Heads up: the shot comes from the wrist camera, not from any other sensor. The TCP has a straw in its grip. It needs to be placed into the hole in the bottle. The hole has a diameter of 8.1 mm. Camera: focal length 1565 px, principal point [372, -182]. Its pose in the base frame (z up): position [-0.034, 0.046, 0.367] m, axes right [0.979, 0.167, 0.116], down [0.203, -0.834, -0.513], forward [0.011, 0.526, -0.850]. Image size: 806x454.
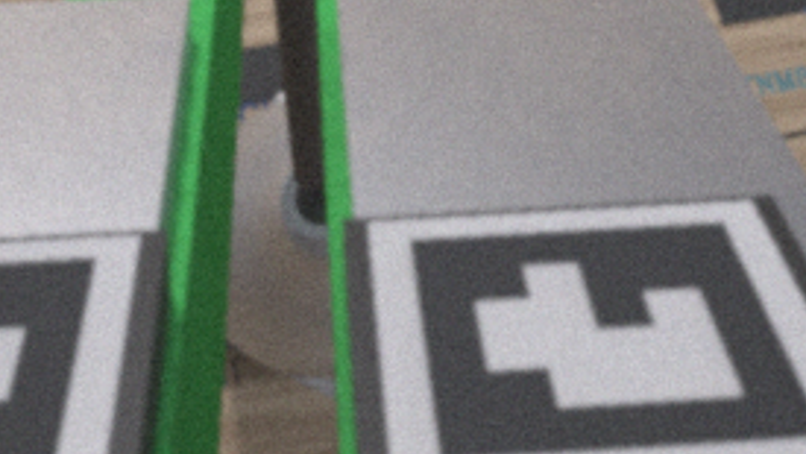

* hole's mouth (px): [321, 199]
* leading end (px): [312, 171]
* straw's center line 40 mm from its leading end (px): [300, 35]
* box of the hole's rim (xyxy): [295, 172, 347, 225]
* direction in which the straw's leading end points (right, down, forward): [0.01, 0.61, 0.79]
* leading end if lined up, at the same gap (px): [320, 190]
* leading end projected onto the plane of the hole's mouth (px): [313, 181]

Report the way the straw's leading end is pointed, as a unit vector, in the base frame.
[0.14, -0.09, -0.99]

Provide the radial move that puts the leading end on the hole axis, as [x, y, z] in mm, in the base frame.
[1.7, -2.4, -0.4]

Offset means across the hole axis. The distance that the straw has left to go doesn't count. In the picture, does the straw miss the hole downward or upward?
It misses upward in the picture.

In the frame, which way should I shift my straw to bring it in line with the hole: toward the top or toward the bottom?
bottom

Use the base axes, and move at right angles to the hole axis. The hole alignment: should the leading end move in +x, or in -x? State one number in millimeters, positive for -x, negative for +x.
-1.7

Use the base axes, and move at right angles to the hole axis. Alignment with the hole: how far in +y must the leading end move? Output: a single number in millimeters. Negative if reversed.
-2.4

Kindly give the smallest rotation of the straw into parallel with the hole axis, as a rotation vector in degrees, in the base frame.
[18, 5, 2]

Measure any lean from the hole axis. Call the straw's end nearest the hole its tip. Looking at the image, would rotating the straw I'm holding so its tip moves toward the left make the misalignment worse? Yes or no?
No

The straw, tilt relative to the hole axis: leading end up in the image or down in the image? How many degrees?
down, 18°
